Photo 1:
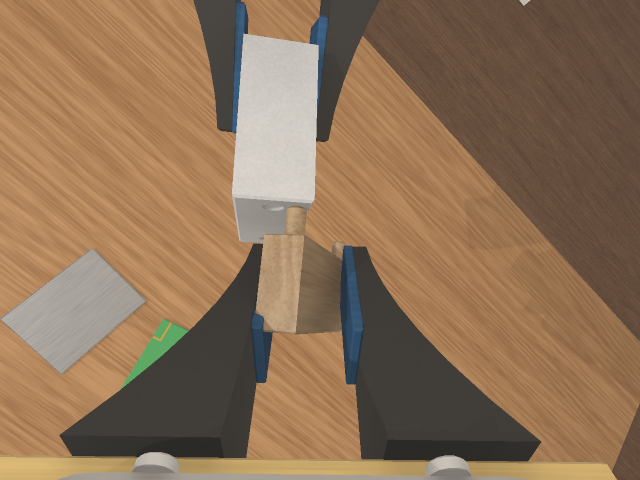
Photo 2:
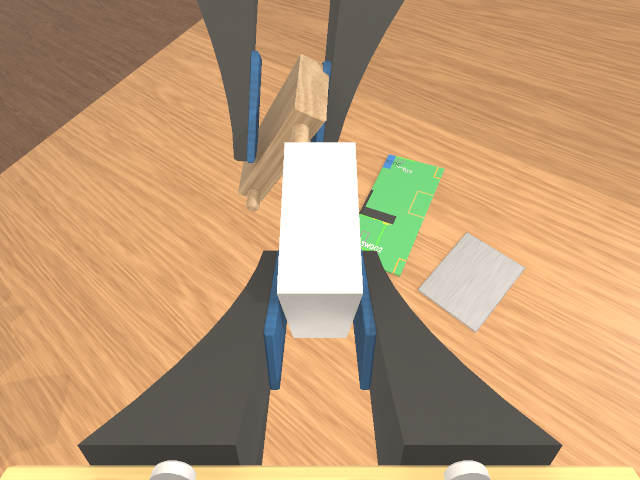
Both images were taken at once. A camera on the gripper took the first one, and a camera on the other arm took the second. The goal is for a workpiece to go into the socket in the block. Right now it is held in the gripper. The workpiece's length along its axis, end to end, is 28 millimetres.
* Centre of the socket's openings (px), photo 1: (269, 225)
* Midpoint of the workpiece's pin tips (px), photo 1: (321, 228)
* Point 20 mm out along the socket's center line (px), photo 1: (265, 297)
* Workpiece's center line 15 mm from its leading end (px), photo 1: (317, 282)
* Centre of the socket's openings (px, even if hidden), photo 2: (319, 193)
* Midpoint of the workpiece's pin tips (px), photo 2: (272, 183)
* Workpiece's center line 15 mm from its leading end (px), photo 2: (277, 144)
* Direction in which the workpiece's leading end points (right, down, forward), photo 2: [-0.06, 0.90, -0.42]
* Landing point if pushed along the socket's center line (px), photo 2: (272, 185)
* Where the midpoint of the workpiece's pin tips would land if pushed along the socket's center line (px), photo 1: (321, 225)
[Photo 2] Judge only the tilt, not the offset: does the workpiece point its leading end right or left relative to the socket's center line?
Left
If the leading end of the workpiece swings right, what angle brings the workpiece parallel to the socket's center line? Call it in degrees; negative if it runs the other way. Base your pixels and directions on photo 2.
3
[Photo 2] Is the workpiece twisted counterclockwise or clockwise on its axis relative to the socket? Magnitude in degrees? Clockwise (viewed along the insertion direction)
Counterclockwise, 29°
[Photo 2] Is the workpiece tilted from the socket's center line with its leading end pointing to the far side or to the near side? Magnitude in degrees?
0°
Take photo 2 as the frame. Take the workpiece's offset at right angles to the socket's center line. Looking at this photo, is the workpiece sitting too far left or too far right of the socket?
It's sitting too far left.
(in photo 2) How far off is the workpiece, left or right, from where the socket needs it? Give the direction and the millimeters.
14.6 mm left
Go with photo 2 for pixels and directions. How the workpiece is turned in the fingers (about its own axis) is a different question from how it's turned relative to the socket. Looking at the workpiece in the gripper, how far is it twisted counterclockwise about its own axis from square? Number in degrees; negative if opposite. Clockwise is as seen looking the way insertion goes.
20
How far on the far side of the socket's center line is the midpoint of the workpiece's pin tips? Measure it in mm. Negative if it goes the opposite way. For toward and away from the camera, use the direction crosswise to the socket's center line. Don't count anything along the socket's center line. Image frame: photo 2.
-3.4
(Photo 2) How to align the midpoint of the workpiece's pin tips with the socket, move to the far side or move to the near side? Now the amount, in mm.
Far side, 3.4 mm
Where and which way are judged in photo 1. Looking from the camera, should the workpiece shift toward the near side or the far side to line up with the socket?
Far side
